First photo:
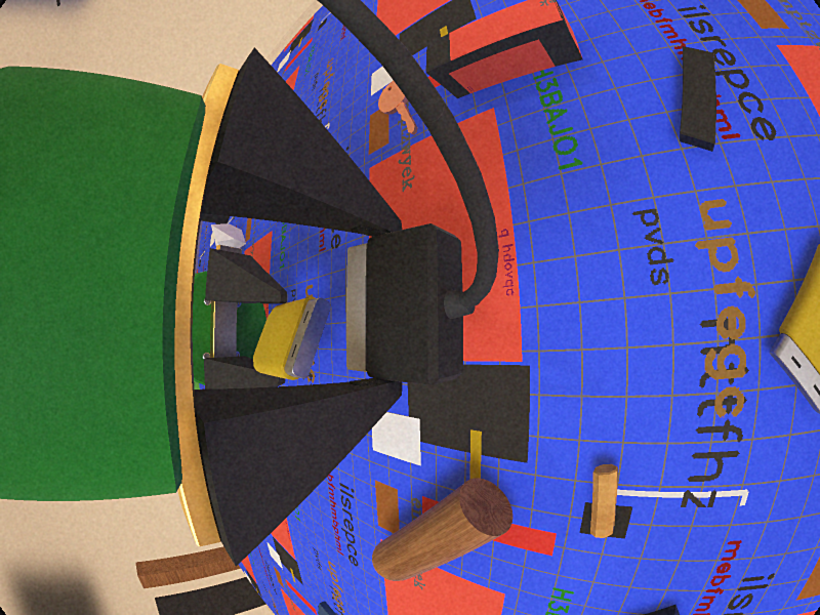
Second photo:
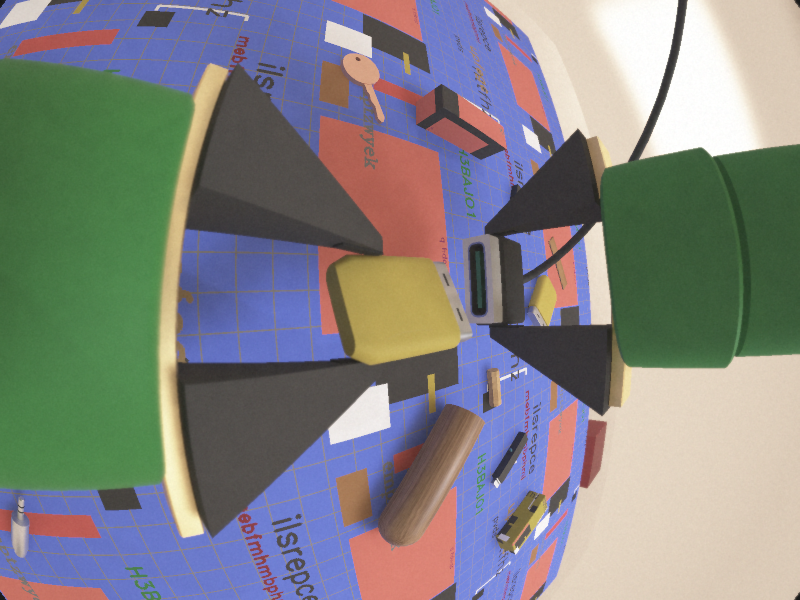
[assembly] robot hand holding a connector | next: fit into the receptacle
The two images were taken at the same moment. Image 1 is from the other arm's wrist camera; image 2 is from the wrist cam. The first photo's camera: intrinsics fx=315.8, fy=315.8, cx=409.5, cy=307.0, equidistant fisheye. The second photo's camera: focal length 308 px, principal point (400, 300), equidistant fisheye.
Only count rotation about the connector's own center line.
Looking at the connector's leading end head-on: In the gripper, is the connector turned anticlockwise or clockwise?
Clockwise
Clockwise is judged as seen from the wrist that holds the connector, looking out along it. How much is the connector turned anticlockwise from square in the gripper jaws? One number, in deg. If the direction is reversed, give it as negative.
23
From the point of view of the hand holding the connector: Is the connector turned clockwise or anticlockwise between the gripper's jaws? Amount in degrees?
Anticlockwise, 23°
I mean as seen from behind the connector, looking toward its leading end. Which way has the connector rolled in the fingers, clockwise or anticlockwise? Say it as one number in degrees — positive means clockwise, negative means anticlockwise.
-23
